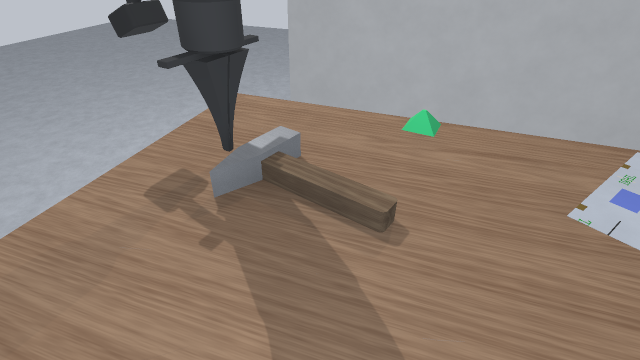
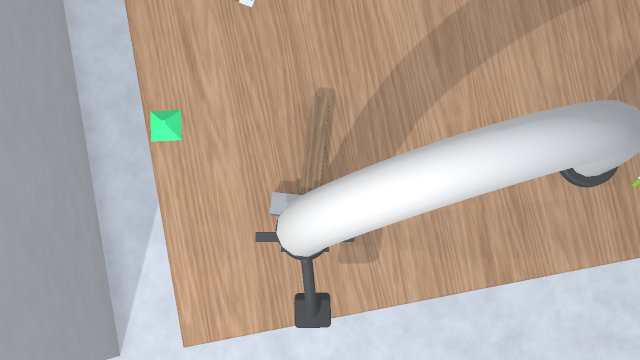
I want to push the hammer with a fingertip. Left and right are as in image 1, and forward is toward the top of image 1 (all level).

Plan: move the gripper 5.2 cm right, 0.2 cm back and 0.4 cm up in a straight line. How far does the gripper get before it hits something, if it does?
About 3.4 cm
